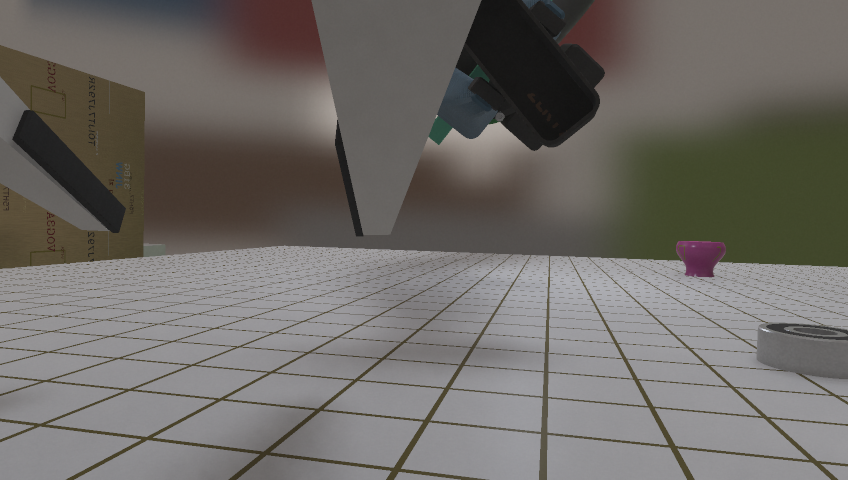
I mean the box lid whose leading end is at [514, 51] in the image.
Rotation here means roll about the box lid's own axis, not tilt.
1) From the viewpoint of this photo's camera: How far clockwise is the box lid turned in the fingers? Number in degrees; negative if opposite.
12
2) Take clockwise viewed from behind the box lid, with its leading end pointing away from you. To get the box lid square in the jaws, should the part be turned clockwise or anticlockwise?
Clockwise
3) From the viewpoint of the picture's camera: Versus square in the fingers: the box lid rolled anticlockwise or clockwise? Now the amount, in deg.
12° clockwise
